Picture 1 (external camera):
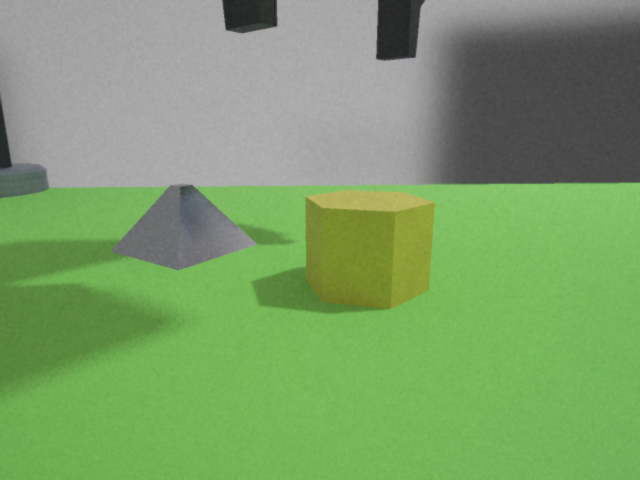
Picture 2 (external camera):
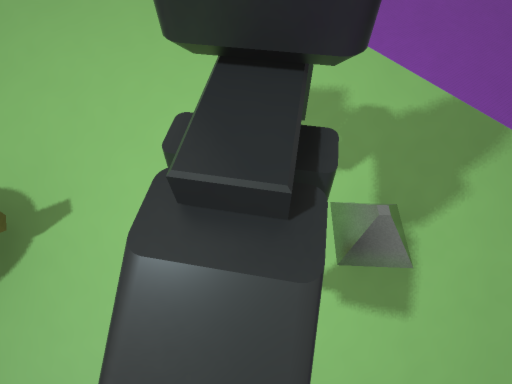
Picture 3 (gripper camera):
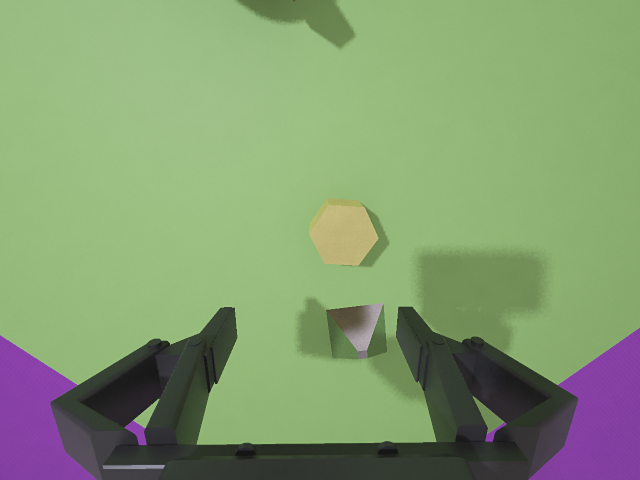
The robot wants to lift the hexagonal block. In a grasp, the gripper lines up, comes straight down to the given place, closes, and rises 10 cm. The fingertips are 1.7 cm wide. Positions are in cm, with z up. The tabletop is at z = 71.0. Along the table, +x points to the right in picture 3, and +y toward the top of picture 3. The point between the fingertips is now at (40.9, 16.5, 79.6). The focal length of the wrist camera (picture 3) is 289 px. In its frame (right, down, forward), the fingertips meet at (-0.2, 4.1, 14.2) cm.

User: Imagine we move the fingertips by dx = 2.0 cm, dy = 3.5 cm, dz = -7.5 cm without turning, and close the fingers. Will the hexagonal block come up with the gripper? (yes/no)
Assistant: yes
